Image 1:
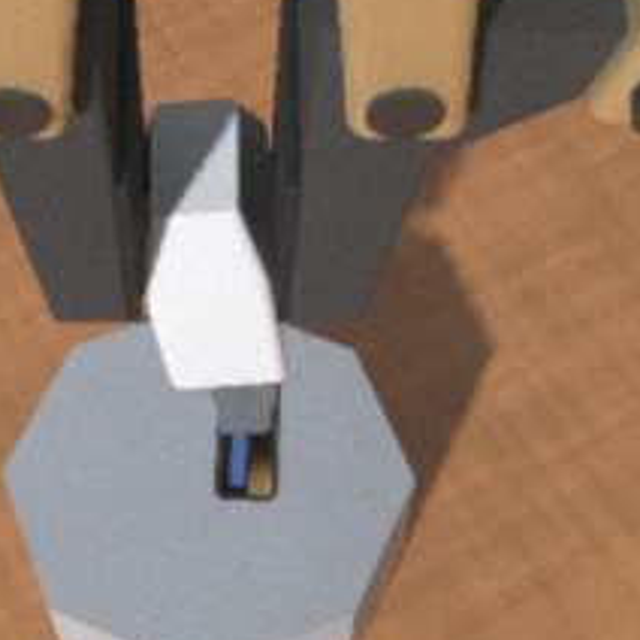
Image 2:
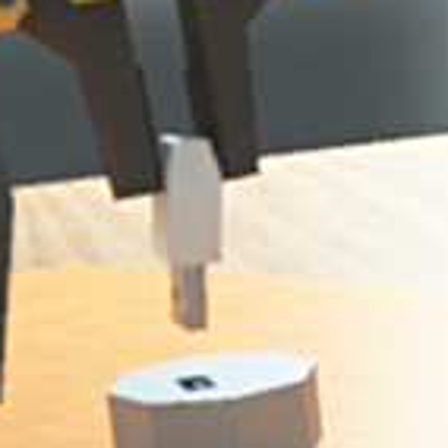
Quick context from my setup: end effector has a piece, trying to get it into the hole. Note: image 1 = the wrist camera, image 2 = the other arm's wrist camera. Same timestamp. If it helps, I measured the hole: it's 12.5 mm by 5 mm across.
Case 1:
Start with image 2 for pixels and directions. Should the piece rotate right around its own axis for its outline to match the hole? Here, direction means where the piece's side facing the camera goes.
no
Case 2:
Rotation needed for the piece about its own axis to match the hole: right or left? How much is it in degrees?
left, 2.4°
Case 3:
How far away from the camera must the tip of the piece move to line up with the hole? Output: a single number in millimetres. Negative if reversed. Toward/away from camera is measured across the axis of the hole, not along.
0.7
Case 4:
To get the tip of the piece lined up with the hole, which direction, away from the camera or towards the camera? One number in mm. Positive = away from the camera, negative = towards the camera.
0.7
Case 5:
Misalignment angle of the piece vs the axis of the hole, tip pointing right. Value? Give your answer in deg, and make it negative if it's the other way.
-5.5
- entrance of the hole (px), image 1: (247, 437)
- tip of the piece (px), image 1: (245, 376)
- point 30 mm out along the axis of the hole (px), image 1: (240, 266)
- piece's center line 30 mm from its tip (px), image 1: (199, 179)
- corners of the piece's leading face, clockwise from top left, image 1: (221, 323), (268, 319), (270, 432), (221, 435)
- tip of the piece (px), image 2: (189, 326)
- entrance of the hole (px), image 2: (195, 383)
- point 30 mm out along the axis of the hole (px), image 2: (175, 218)
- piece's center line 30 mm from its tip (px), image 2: (184, 156)
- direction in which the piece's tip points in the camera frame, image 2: [0.00, 0.95, 0.31]
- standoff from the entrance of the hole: 10.7 mm
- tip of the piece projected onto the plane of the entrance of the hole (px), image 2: (196, 383)
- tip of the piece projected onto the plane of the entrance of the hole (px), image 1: (247, 431)
